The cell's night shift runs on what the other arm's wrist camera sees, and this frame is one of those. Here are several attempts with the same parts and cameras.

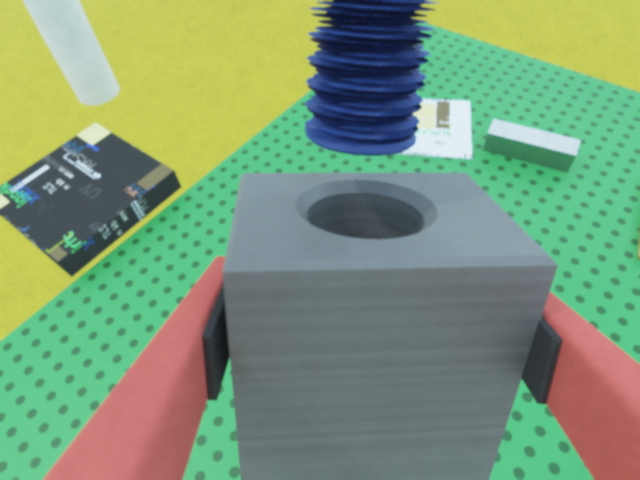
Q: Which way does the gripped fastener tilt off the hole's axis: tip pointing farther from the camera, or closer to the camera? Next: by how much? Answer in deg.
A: 1° farther
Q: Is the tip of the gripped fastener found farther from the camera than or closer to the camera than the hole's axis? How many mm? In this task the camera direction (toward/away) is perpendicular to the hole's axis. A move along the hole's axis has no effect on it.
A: 4 mm farther
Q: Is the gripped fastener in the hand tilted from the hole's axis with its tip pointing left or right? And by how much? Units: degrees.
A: 2° left
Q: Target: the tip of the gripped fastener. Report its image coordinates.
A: (360, 138)
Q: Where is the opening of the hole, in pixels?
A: (365, 205)
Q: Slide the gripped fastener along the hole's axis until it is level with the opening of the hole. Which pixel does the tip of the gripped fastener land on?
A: (356, 196)
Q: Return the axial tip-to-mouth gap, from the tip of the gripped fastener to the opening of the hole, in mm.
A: 11

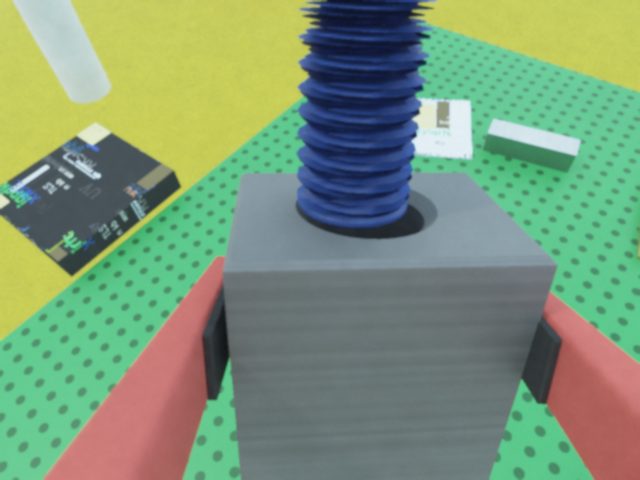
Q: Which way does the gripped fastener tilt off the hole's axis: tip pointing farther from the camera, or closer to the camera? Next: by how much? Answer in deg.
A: 1° farther
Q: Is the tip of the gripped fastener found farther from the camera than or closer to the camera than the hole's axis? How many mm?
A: 1 mm closer
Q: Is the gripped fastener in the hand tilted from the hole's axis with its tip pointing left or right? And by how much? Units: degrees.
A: 1° left
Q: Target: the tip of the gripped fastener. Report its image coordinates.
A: (351, 204)
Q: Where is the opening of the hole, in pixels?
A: (365, 205)
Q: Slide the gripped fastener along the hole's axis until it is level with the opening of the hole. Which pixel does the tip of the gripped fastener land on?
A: (351, 206)
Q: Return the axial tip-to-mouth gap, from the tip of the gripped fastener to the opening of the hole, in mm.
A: 0

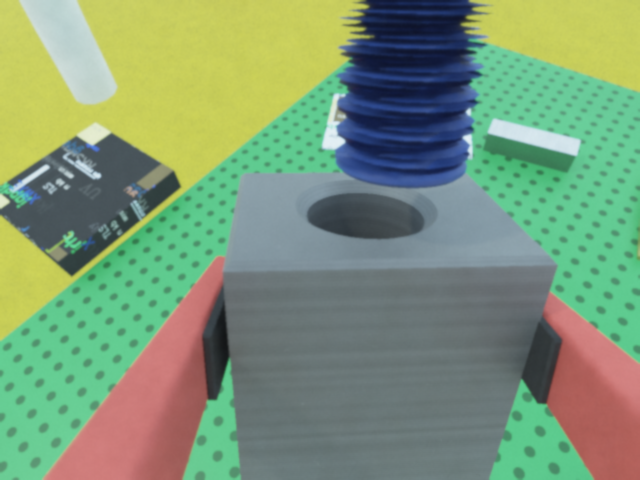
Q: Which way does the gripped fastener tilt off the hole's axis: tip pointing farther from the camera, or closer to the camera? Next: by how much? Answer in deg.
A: 1° closer
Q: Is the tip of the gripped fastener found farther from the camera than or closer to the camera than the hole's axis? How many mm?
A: 9 mm closer
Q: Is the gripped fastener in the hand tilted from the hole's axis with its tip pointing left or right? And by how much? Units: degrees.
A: 1° right
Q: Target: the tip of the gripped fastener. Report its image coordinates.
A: (399, 166)
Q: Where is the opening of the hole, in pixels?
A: (365, 205)
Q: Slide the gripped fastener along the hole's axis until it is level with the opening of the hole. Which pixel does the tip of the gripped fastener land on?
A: (392, 229)
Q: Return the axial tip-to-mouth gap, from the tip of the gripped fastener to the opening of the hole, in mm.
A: 11

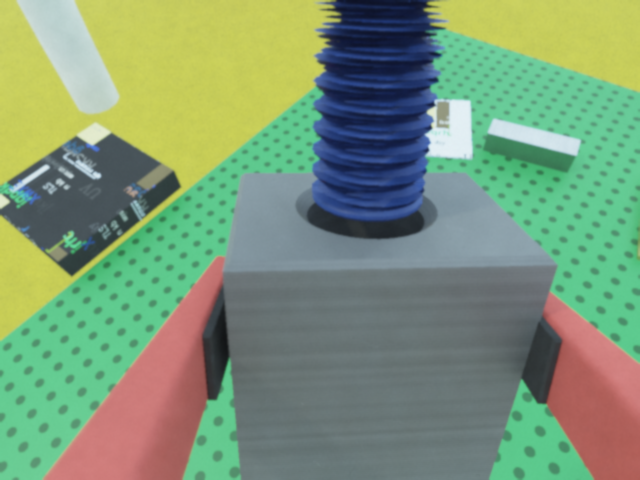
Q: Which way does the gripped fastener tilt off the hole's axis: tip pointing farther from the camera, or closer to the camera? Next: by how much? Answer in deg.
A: 0°
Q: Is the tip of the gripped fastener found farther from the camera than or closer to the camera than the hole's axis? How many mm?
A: 0 mm
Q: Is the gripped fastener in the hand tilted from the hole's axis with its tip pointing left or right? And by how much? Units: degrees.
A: 0°
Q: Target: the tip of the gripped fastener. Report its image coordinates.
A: (366, 199)
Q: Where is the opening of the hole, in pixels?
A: (365, 205)
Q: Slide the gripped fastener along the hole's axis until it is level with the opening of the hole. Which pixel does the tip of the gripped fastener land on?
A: (365, 205)
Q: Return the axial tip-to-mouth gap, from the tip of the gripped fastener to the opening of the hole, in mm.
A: 1
